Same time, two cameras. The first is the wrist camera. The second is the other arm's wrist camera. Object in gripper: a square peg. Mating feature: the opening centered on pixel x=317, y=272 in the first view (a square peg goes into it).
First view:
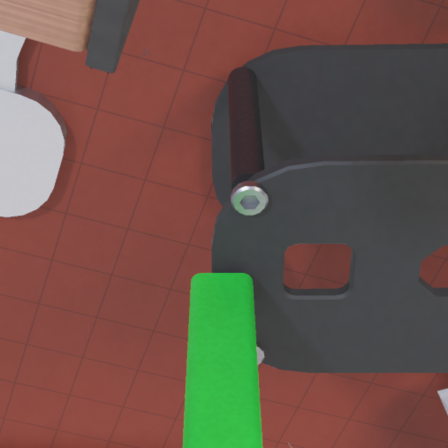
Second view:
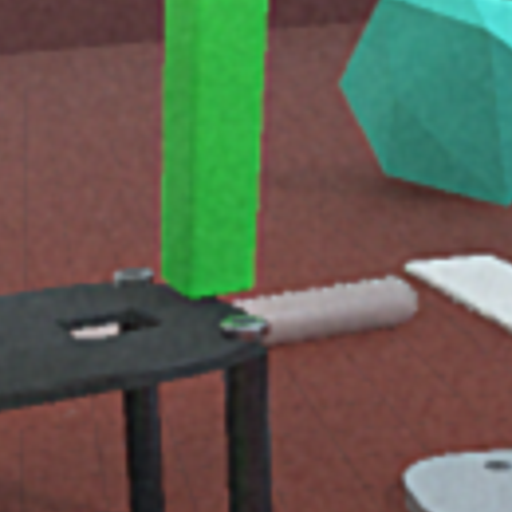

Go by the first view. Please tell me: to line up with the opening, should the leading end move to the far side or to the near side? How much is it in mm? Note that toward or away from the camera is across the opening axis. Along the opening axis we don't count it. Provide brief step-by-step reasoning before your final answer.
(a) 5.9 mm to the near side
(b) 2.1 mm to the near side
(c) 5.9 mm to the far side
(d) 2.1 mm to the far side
The first view: leading end at (221, 296), opening at (317, 272)
The second view: leading end at (206, 284), opening at (107, 322)
Let g be the gap along the axis, d the offset away from the first view's camera, and s the offset to the right in the first view
s ≈ -14.6 mm
In the first view it looks 1.8 mm out along the axis: 0.67 g + 0.74 d + 0.06 s = 1.8
In the second view it looks 3.7 mm out along the axis: 0.97 g + 0.23 d - 0.11 s = 3.7
Solving: g = 1.7 mm, d = 2.1 mm
Answer: b
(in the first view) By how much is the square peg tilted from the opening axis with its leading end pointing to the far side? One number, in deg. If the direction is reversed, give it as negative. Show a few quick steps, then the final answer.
If it were straight, the square peg would be seen about 43° from end-on
It's seen about 35° from end-on
Its tail end leans 43 - 35 = 8° to the near side, so its leading end points to the far side
Answer: 8
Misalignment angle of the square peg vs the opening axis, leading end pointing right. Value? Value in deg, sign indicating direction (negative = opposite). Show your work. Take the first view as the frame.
Leading end at (221, 296)
20 mm back along its center line: (222, 386)
If it were straight, that would be at (223, 403)
The difference has a component of 0.8 px right
At about 7.65 px/mm, that's 0.8 / 7.65 = 0.1 mm
Its tail end leans asin(0.1 / 20) = 0° that way
Answer: 0
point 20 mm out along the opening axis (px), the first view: (333, 375)
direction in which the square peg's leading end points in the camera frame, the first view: [0.03, -0.39, 0.92]
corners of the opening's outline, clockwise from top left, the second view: (52, 319), (130, 306), (165, 324), (83, 338)
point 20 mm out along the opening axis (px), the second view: (97, 151)
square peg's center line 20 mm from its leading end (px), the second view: (211, 122)
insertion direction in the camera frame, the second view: [0.09, 0.95, 0.30]
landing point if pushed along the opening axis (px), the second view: (206, 298)
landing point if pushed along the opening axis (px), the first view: (221, 289)
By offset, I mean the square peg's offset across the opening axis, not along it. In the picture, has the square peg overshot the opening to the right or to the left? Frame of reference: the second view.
It has overshot to the right.
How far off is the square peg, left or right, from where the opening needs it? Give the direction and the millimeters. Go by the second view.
11.9 mm right
